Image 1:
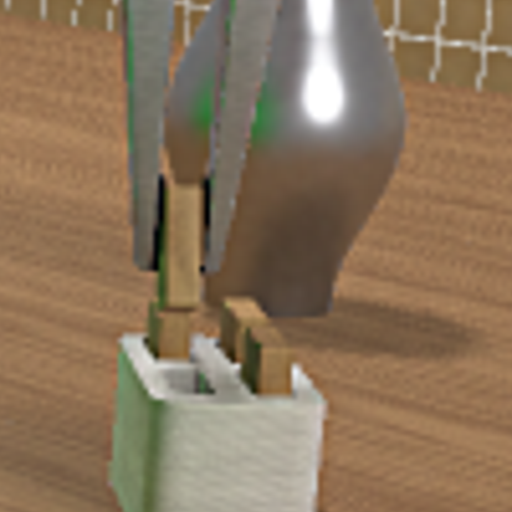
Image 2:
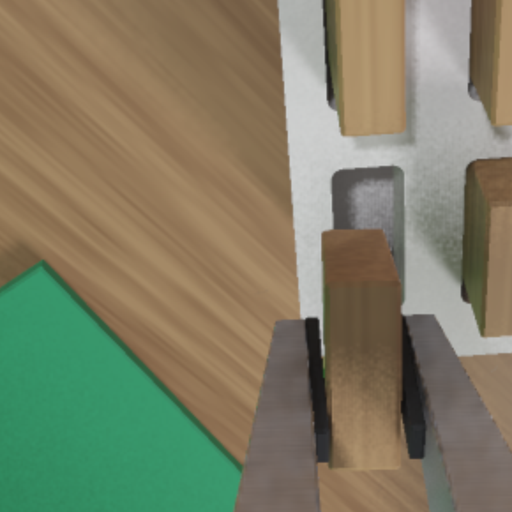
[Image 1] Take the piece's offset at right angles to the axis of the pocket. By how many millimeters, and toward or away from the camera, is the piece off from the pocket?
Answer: 1 mm toward the camera.
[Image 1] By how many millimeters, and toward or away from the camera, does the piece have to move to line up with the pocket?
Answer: 1 mm away from the camera.
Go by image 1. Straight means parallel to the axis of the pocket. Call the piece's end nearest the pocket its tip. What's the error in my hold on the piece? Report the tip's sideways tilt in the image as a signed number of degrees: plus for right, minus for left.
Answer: 4.1°
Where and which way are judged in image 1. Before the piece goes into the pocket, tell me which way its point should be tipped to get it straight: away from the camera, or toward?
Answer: Away
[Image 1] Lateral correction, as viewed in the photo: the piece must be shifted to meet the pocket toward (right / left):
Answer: Right
